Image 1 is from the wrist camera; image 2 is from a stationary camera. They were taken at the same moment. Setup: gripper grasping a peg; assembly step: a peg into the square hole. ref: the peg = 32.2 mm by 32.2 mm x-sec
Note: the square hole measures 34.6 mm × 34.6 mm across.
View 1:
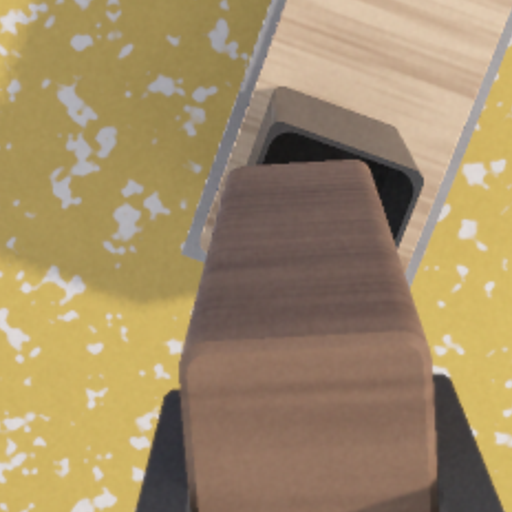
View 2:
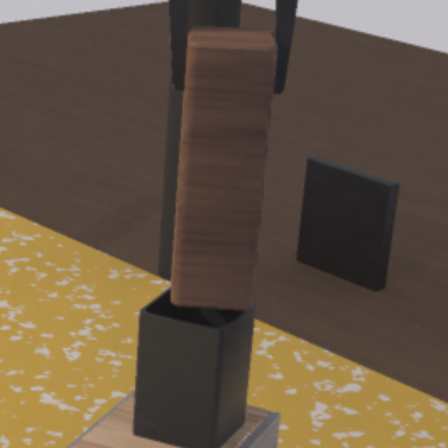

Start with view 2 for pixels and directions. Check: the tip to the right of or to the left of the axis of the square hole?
Right
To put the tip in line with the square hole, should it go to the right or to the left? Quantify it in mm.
5 mm left
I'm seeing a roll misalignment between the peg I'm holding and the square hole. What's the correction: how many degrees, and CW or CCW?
24° CW
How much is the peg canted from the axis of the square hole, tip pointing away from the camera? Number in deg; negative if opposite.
0
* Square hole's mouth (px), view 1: (321, 221)
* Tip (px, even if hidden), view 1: (301, 232)
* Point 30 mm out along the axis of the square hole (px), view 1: (326, 263)
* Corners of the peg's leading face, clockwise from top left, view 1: (230, 171), (364, 162), (371, 292), (240, 299)
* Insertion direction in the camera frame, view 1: [0.03, -0.16, 0.99]
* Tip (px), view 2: (211, 294)
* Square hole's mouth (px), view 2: (198, 306)
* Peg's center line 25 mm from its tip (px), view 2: (215, 234)
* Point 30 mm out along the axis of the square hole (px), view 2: (204, 234)
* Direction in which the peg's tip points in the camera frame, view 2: [-0.04, 0.87, 0.50]
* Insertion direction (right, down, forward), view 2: [-0.04, 0.87, 0.50]
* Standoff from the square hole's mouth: 5 mm
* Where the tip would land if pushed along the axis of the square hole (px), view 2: (210, 306)
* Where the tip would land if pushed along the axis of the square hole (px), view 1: (301, 225)
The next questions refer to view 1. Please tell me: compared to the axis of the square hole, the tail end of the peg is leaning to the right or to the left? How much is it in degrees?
0 deg
